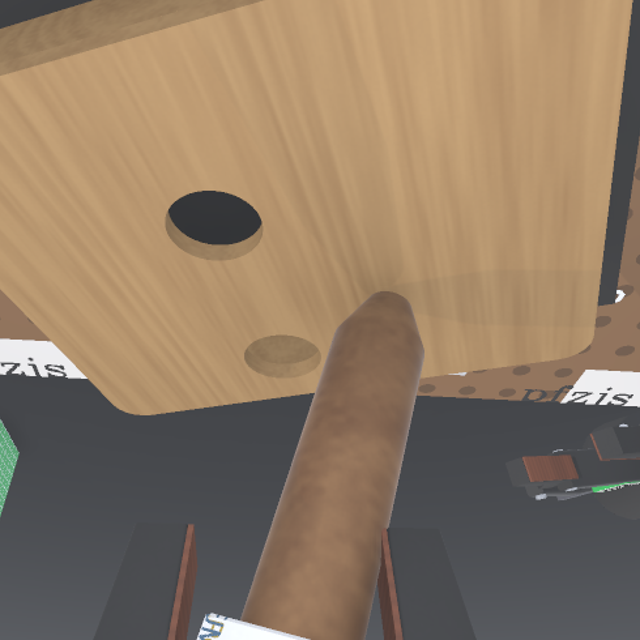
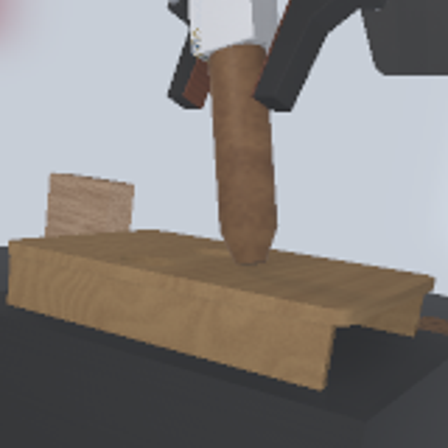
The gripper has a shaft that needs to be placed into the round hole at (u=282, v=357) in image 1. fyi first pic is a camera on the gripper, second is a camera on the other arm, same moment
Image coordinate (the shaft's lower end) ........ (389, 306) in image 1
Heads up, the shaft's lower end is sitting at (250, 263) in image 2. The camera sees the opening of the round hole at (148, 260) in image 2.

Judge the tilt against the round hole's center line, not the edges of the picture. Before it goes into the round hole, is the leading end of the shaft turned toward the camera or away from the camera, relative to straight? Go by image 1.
away
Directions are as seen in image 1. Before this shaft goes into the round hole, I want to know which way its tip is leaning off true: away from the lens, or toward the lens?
Away from the lens
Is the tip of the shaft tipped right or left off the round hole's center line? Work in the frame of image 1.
right
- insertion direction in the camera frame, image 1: [0.02, -0.77, 0.64]
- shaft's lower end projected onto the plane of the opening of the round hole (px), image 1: (388, 296)
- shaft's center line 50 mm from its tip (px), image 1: (323, 550)
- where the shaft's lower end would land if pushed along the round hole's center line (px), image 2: (249, 271)
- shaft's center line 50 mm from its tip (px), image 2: (239, 101)
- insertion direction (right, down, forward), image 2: [-0.09, 0.97, 0.22]
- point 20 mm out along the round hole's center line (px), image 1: (280, 437)
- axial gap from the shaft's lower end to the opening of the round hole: 2.6 mm
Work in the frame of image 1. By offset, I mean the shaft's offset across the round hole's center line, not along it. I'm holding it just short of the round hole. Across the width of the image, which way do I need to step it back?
To the left.
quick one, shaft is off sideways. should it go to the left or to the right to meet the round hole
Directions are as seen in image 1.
to the left
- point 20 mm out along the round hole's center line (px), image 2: (156, 196)
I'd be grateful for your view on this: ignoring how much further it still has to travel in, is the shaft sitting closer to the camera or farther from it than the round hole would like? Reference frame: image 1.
closer
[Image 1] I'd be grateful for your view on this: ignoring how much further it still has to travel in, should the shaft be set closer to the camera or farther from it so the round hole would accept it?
farther
